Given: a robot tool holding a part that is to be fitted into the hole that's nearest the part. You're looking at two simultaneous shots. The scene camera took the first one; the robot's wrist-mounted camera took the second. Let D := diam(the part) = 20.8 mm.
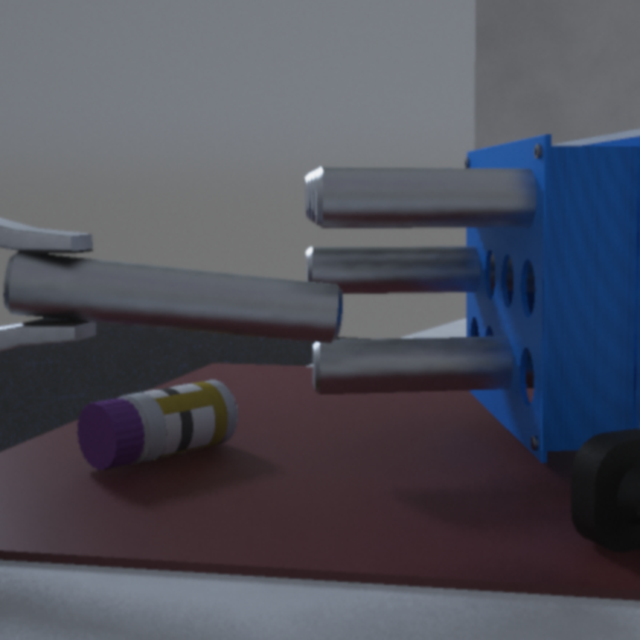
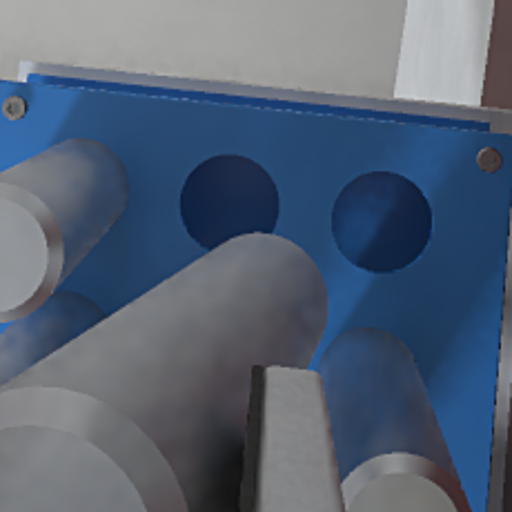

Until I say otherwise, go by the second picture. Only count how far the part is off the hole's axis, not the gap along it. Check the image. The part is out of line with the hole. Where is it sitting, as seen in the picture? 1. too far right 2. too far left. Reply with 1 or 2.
1
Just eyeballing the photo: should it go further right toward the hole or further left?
It should go further left.
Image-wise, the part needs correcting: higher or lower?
Higher
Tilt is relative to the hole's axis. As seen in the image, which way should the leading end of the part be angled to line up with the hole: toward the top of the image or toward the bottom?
top
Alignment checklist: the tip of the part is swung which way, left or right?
right
